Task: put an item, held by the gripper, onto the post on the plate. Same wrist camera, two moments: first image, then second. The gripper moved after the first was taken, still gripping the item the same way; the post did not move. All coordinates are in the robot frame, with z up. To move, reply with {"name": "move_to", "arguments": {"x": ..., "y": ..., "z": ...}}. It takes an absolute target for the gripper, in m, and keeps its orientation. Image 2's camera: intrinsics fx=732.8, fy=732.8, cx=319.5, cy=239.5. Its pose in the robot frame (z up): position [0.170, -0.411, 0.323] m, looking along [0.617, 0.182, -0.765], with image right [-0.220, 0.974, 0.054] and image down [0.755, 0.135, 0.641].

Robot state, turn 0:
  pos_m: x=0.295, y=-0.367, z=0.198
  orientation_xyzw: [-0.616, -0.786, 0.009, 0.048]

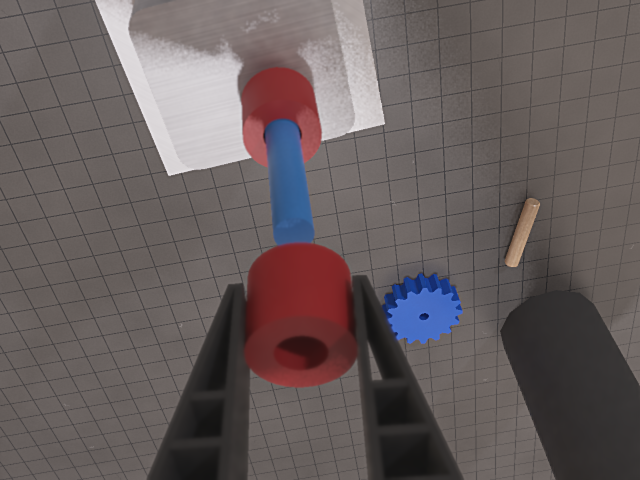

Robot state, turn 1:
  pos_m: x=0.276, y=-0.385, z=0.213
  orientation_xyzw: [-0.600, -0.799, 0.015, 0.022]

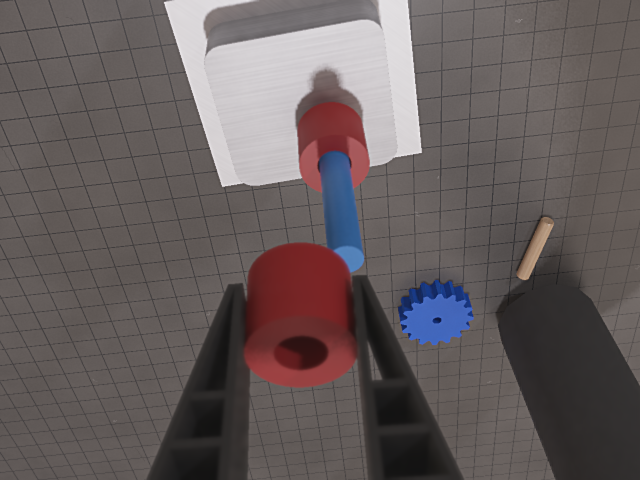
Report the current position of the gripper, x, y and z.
x=0.276, y=-0.385, z=0.213
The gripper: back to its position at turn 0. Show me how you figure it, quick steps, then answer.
Now at x=0.276, y=-0.385, z=0.213
Move by x=0.019, y=0.018, z=-0.015
x: 0.276 + 0.019 = 0.295
y: -0.385 + 0.018 = -0.367
z: 0.213 - 0.015 = 0.198
So: {"name": "move_to", "arguments": {"x": 0.295, "y": -0.367, "z": 0.198}}
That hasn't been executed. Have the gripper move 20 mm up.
{"name": "move_to", "arguments": {"x": 0.276, "y": -0.385, "z": 0.233}}
